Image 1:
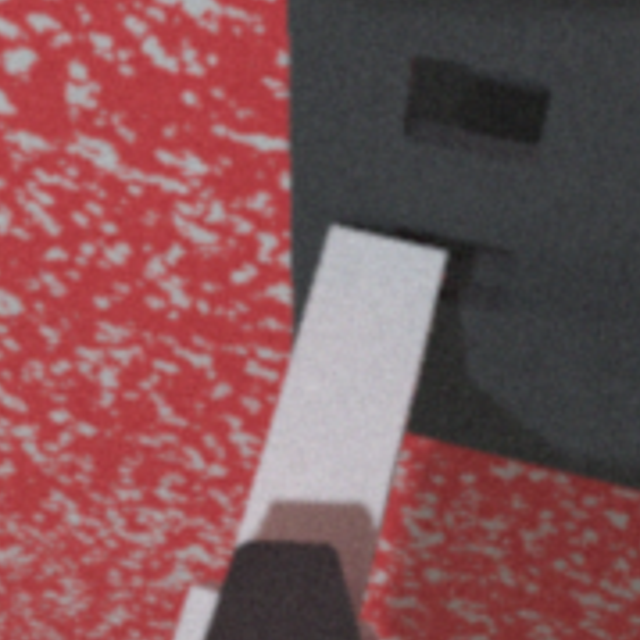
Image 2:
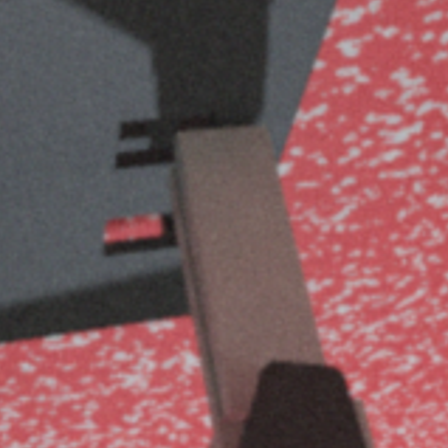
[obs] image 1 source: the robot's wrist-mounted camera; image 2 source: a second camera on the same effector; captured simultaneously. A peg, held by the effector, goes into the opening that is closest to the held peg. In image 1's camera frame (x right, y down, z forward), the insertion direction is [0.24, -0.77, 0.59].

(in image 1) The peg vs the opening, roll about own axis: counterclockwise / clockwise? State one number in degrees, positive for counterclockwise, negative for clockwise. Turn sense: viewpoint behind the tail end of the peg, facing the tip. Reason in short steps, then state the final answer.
Across its tip, its midline runs from (330, 254) to (440, 280)
Matched to the opening, that would run from (330, 255) to (440, 280)
So it's rolled about 1° clockwise
Answer: -1
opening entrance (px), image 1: (450, 271)
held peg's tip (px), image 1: (385, 267)
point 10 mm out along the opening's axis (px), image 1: (422, 381)
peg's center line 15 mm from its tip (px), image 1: (337, 443)
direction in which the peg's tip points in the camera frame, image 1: [0.24, -0.80, 0.55]
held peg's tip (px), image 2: (216, 153)
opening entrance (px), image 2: (165, 141)
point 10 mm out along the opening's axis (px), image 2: (181, 232)
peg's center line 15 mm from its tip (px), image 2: (245, 289)
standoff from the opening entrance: 1.5 mm
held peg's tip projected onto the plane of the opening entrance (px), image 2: (213, 140)
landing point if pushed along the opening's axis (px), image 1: (390, 251)
